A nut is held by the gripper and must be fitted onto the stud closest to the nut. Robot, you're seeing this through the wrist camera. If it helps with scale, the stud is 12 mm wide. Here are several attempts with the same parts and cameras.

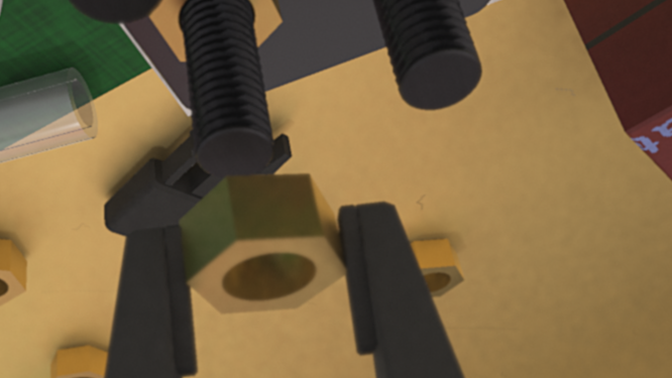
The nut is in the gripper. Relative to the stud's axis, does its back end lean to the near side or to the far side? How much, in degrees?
Far side, 1 deg
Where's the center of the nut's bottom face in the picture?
(258, 215)

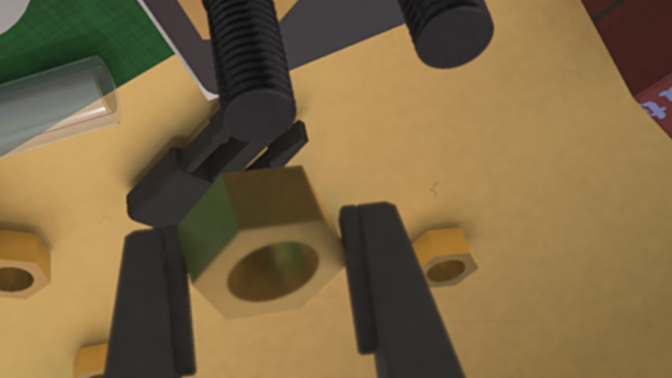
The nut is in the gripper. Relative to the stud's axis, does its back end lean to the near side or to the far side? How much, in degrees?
Near side, 2 deg
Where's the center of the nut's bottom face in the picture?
(253, 216)
